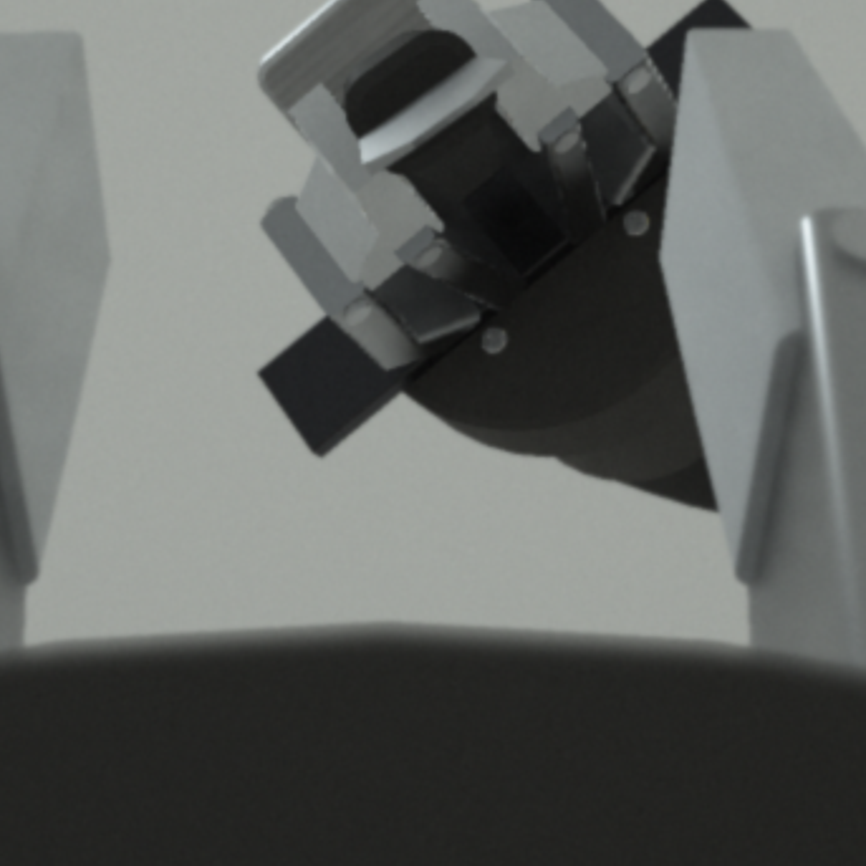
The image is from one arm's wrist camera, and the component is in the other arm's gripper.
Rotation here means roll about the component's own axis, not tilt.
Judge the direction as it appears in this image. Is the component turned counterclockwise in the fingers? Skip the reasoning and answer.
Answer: No

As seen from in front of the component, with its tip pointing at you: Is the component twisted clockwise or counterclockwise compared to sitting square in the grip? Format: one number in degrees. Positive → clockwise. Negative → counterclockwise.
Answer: 5

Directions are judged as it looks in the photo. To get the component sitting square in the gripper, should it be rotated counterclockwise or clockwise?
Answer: Counterclockwise

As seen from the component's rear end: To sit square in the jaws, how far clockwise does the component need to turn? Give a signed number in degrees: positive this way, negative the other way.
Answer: 5
